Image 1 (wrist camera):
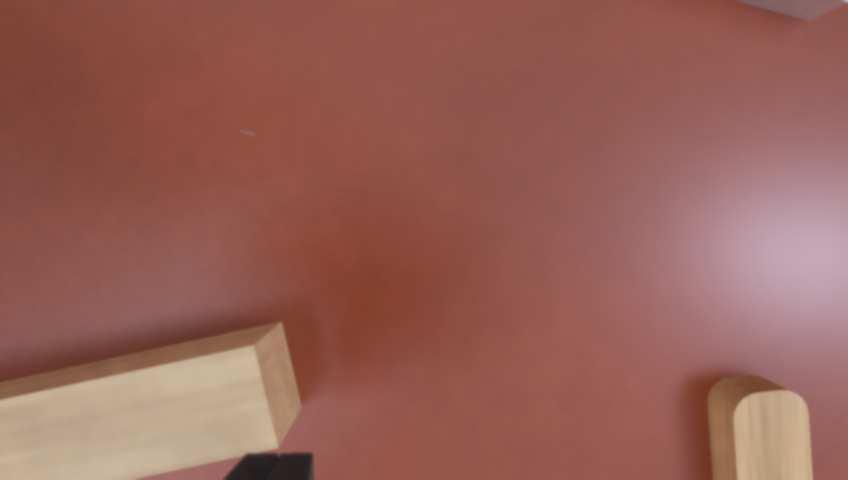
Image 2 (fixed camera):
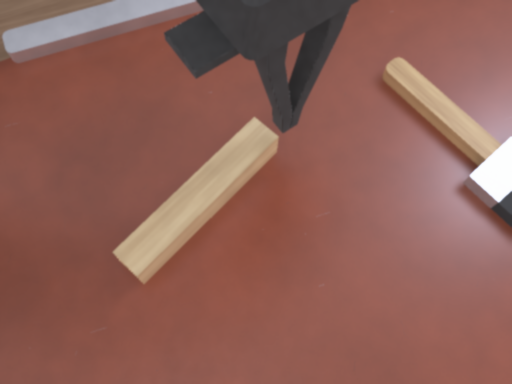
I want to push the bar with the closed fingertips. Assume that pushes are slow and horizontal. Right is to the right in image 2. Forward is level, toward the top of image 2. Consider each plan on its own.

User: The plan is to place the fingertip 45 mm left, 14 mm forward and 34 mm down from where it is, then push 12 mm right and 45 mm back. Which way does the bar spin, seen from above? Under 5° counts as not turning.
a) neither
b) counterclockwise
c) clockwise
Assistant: c

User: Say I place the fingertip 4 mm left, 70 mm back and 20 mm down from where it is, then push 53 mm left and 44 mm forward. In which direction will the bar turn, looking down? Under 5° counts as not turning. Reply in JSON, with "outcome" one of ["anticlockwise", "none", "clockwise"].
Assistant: {"outcome": "anticlockwise"}

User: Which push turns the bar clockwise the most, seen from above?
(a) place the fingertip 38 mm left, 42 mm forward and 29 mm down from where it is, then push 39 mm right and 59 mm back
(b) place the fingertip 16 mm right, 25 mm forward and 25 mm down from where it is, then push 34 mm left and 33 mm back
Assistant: (a)

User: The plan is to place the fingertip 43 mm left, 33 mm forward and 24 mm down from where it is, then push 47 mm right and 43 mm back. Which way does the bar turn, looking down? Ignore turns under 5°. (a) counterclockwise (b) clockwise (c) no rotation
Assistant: b

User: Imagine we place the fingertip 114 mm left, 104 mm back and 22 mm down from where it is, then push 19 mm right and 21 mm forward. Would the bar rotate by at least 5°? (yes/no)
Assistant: no
